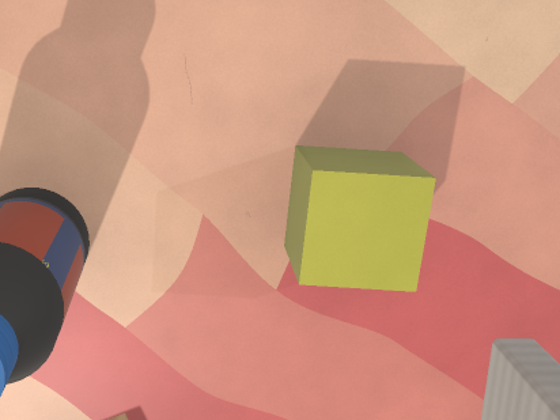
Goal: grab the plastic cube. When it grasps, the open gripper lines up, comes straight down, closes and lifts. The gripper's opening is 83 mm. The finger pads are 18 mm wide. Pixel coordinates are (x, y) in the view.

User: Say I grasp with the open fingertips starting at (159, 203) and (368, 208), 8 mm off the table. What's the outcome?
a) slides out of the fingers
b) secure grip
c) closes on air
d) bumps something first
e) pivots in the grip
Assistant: d
